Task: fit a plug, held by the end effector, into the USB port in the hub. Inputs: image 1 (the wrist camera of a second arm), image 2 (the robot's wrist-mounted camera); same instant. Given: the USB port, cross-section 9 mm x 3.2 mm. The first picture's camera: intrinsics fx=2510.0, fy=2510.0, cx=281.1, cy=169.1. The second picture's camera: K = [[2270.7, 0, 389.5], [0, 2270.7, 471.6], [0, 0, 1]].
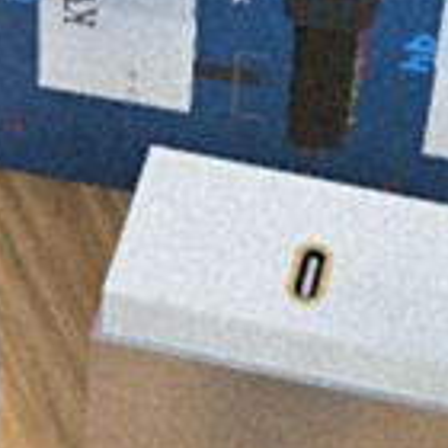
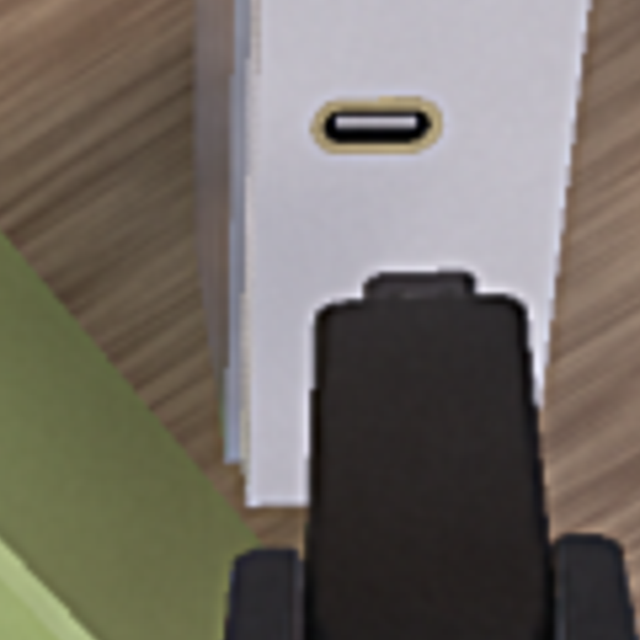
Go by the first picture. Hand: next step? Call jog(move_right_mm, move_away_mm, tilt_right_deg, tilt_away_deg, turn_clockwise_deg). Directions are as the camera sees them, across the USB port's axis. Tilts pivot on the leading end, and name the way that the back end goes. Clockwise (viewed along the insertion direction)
jog(1.5, 0.5, 1, 8, 6)
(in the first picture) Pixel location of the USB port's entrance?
(309, 273)
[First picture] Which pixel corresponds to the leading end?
(316, 134)
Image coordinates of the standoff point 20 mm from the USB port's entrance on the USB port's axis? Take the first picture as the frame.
(323, 168)
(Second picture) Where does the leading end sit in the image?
(420, 284)
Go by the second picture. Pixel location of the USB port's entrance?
(377, 126)
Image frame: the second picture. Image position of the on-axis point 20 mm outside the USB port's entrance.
(414, 255)
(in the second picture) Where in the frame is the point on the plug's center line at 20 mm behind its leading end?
(425, 448)
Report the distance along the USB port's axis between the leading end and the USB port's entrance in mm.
26.2 mm
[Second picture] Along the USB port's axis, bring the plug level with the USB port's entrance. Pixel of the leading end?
(370, 110)
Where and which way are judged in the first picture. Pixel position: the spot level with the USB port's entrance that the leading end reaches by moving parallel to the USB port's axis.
(298, 274)
